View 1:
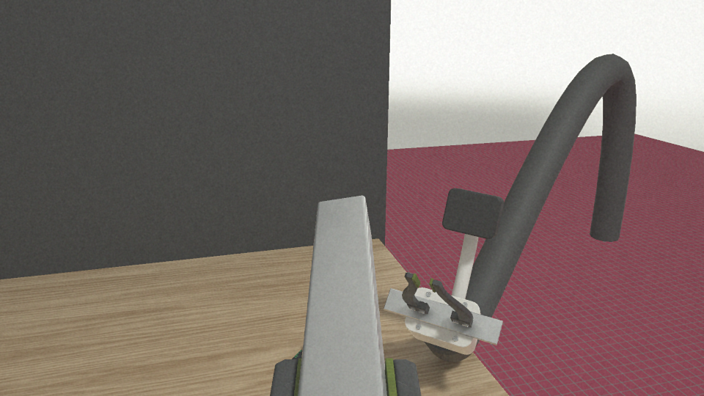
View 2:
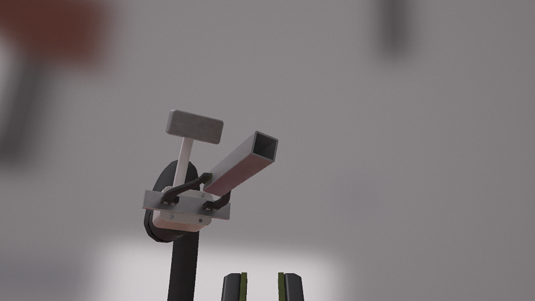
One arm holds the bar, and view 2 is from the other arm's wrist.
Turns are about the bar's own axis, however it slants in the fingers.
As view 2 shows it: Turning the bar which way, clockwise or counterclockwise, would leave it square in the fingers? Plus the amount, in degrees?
Counterclockwise, 9 deg
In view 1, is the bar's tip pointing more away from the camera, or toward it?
Away
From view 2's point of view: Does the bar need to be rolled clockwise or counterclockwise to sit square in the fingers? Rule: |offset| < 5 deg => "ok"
Counterclockwise
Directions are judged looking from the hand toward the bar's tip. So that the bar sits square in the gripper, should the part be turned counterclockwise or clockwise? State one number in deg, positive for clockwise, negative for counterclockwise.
9
